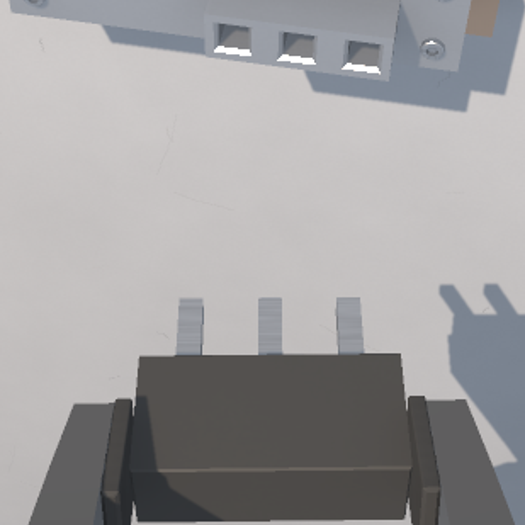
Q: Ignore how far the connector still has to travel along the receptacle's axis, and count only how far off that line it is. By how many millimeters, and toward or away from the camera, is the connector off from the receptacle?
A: 1.2 mm away from the camera.
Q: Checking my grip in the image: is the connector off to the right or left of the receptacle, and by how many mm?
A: Right, 4.7 mm
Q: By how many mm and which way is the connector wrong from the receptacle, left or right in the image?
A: 4.7 mm right
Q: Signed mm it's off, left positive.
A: -4.7 mm
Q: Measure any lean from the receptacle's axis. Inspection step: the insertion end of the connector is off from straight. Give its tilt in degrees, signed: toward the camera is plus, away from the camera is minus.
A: -6.4°
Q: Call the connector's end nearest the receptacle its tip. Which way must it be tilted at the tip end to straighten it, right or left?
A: right
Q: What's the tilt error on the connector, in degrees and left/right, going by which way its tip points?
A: 9.2° left
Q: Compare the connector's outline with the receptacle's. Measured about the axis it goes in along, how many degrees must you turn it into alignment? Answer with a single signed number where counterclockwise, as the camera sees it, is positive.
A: -1.8 degrees
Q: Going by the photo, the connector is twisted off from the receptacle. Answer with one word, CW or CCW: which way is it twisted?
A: CCW
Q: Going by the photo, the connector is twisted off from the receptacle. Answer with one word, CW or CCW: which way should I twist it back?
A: CW
